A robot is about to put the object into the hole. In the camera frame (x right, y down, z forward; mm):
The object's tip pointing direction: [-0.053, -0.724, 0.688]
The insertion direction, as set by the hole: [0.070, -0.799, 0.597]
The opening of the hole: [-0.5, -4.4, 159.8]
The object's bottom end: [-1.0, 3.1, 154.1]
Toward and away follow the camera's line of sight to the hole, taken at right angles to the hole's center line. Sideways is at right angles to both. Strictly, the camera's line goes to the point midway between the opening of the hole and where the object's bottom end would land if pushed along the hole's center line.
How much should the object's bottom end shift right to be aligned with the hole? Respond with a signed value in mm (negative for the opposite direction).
0

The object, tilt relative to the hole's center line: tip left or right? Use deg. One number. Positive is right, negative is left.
-7

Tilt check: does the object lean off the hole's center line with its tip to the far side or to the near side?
Far side
